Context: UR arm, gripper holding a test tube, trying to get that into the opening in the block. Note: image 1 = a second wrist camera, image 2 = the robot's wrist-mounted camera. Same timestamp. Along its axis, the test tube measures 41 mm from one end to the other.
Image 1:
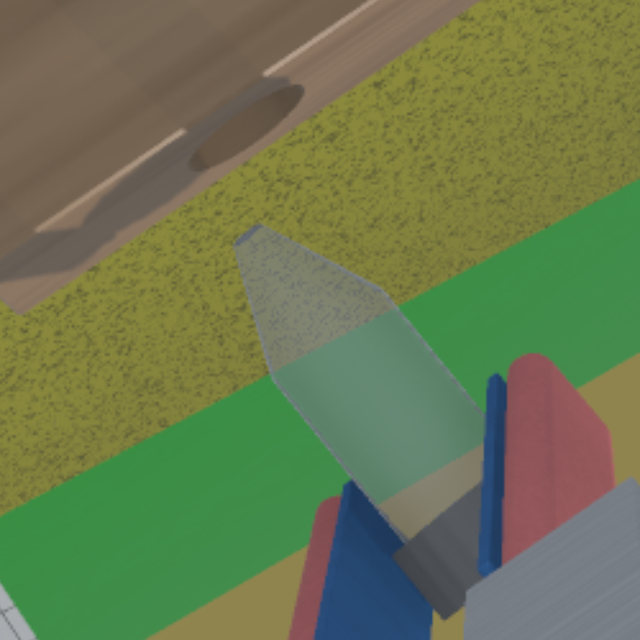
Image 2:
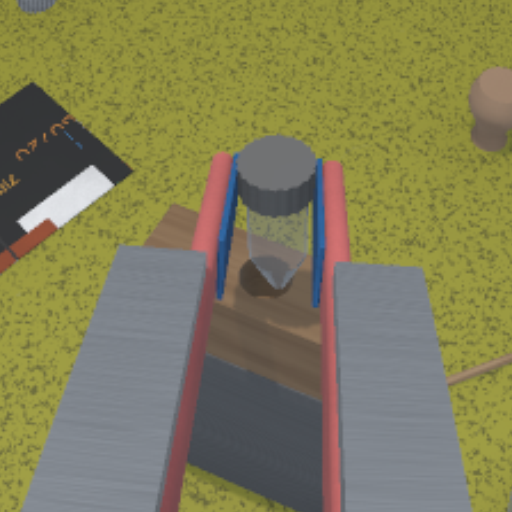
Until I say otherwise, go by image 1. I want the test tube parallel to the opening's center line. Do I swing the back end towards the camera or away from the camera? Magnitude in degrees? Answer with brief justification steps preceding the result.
If it were straight, the test tube would be seen about 79° from end-on
It's seen about 79° from end-on
Its back end leans 79 - 79 = 0°
Final answer: 0°

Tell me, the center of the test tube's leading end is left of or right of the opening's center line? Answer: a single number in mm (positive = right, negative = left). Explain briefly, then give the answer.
Tip at x=247, y=235, opening at x=246, y=128
Gap along the axis ≈ 10.6 mm
Pushed straight in, it lands at x=185, y=146
Its miss has a component of 60.4 px left
Scale that way ≈ 10.1 px/mm
Offset = 60.4 / 10.1 = 6.0 mm
Final answer: -6.0

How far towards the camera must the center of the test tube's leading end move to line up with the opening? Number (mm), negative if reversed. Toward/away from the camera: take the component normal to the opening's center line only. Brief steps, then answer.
Image 1: tip at x=247, y=235, opening at x=246, y=128
Image 2: tip at x=278, y=283, opening at x=265, y=276
Let g be the gap along the axis, d the offset away from image 1's camera, and s the offset to the right in image 1
s ≈ -6.0 mm
In image 1 it looks 8.3 mm out along the axis: 0.97 g + 0.23 d = 8.3
In image 2 it looks -1.4 mm out along the axis: 0.61 g + 0.75 d + 0.23 s = -1.4
Solving: g = 10.6 mm, d = -8.7 mm
Final answer: -8.7
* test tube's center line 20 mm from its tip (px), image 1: x=376, y=395
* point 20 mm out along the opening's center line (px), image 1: x=359, y=289
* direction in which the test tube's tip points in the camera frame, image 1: [-0.63, -0.78, 0.04]
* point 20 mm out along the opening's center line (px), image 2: x=269, y=226
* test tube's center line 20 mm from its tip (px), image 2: x=277, y=228
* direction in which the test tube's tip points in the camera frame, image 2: [0.03, 0.69, 0.72]
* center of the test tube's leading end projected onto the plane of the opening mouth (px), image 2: x=276, y=308

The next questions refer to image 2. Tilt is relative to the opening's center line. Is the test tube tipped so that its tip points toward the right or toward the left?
Its tip points toward the right.
